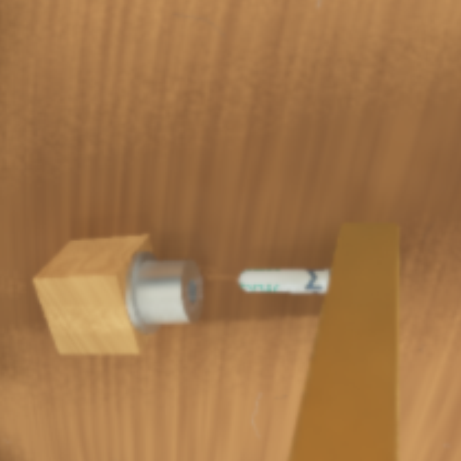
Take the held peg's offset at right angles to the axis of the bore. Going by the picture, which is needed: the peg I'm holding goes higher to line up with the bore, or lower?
lower
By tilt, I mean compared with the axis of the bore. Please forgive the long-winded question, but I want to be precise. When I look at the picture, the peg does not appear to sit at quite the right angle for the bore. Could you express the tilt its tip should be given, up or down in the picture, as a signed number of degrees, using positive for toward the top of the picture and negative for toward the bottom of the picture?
-3°
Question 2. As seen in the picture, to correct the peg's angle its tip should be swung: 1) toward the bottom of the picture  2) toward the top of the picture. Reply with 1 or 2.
1
